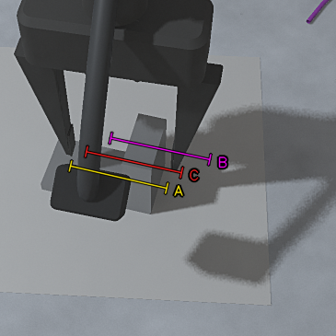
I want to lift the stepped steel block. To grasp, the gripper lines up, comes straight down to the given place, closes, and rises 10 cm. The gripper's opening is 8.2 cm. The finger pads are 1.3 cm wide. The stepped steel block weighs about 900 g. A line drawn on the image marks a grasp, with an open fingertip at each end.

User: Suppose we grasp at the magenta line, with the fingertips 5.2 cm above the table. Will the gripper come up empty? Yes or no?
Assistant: No
